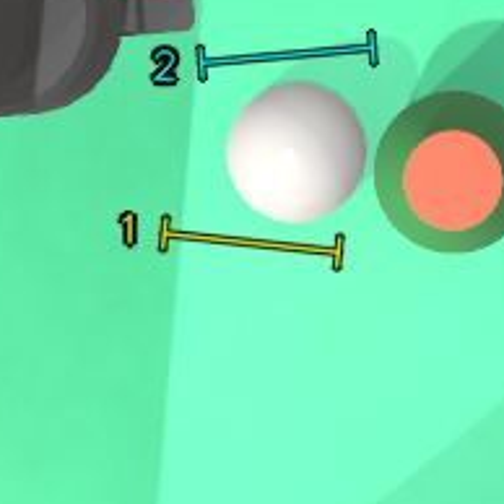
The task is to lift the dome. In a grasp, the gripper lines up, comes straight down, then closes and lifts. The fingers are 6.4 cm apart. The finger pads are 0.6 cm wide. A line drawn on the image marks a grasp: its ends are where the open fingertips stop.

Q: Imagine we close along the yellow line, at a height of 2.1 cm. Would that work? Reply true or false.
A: false
